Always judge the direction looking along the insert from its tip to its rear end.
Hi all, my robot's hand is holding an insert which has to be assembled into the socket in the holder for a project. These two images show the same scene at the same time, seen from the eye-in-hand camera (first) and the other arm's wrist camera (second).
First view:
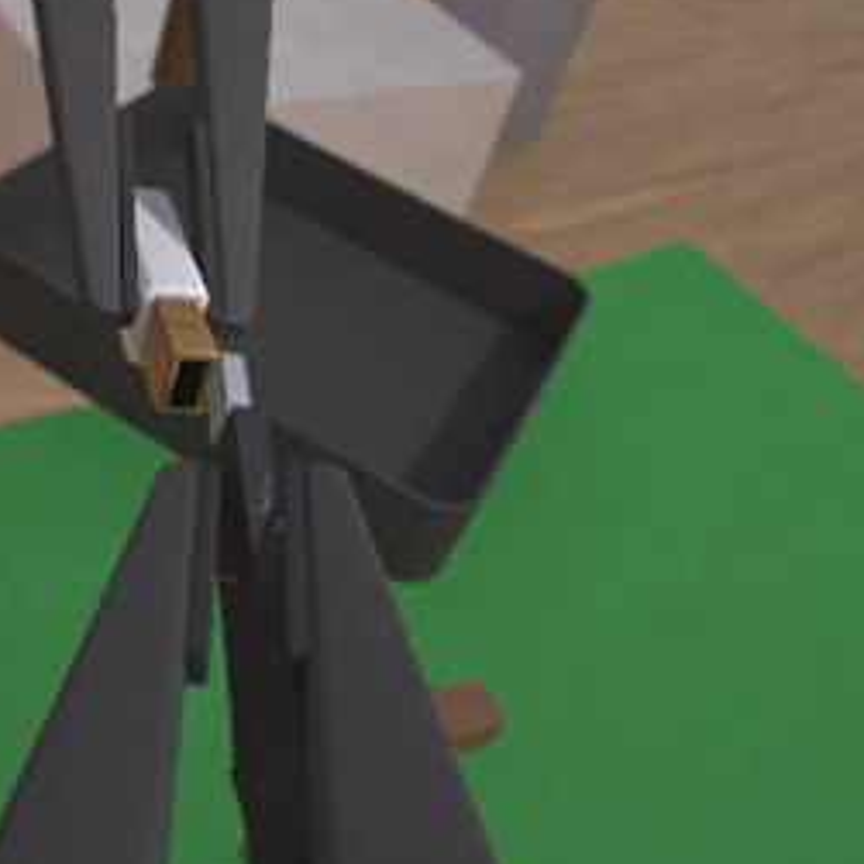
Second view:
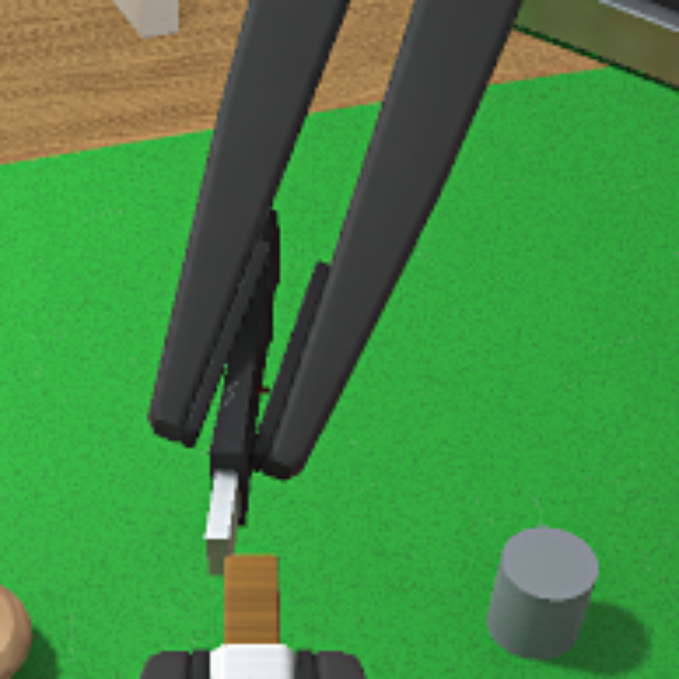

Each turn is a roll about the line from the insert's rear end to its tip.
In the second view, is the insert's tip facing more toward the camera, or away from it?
toward
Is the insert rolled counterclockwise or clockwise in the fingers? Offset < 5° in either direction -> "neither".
counterclockwise
